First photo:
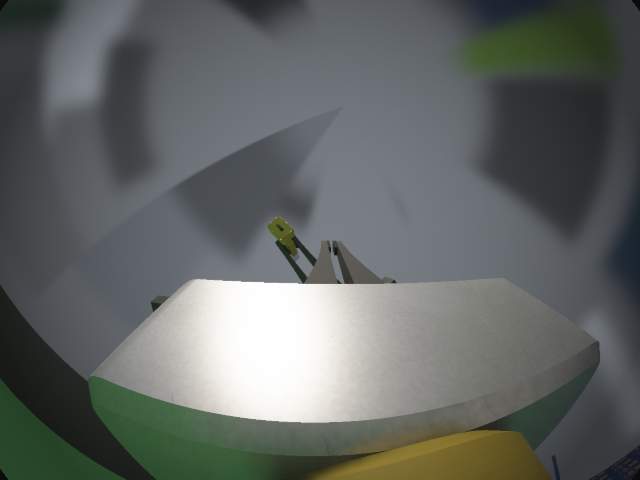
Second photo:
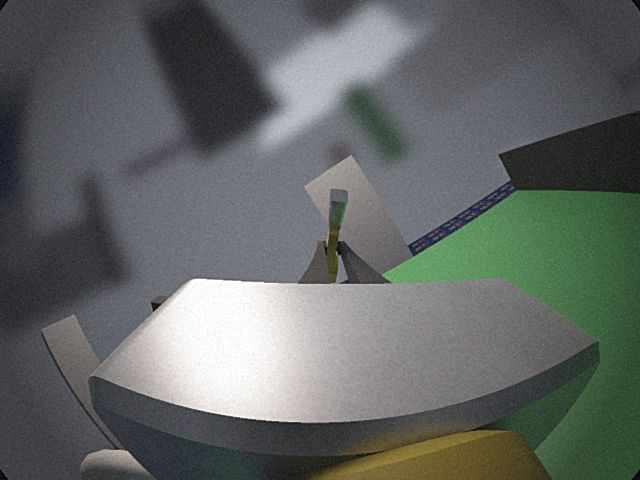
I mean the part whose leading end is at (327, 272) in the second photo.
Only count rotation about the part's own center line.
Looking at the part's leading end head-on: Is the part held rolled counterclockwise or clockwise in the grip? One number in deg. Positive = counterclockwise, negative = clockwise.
6
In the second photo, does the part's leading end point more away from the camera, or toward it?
away
